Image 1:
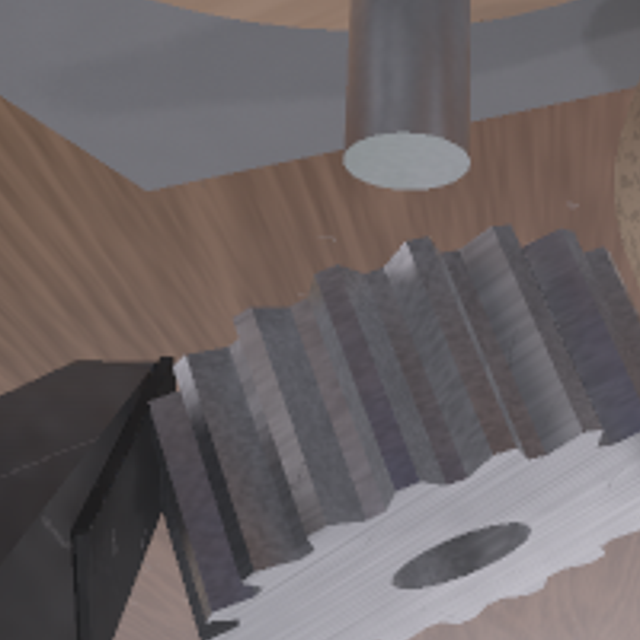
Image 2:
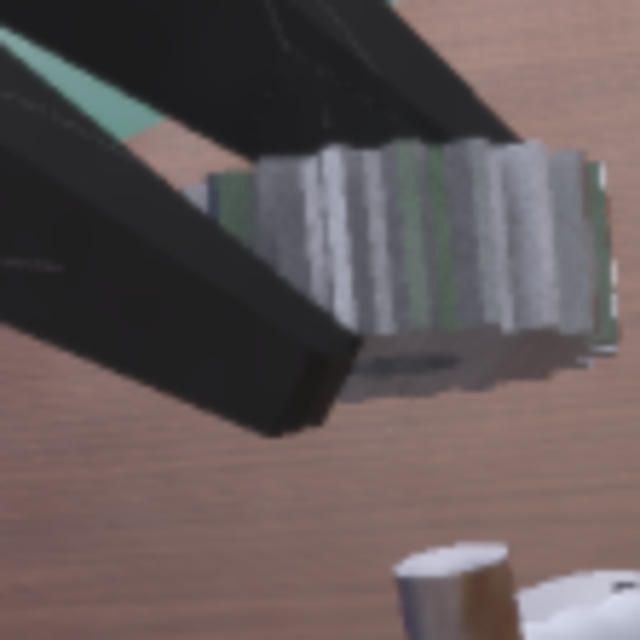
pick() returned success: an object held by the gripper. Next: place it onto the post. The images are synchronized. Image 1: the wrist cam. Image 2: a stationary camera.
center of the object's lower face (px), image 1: [389, 368]
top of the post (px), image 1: [406, 162]
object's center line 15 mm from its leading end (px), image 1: [460, 551]
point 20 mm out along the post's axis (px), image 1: [401, 403]
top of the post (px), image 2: [451, 560]
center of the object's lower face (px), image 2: [402, 365]
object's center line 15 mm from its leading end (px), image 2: [387, 191]
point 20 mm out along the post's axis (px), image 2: [409, 333]
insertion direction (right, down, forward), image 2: [0.17, 0.95, 0.28]
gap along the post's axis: 17.5 mm
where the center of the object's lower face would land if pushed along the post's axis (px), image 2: [438, 563]
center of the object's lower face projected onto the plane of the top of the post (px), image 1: [394, 158]

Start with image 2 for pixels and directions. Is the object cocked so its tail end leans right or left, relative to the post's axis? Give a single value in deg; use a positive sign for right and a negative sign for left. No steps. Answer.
5

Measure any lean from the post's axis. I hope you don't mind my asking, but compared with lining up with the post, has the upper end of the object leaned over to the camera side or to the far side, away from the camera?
Far side

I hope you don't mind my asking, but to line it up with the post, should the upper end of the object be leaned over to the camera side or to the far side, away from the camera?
Camera side

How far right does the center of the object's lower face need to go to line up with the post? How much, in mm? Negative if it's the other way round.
1.1

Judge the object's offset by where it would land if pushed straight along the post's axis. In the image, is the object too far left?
Yes
